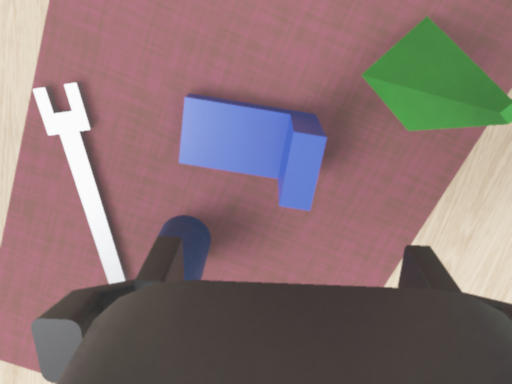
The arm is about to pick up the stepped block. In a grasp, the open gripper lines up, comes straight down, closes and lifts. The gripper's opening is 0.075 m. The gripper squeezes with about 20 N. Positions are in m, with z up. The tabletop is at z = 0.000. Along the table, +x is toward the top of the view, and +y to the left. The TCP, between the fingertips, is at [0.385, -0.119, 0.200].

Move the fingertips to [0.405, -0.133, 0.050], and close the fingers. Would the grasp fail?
Yes
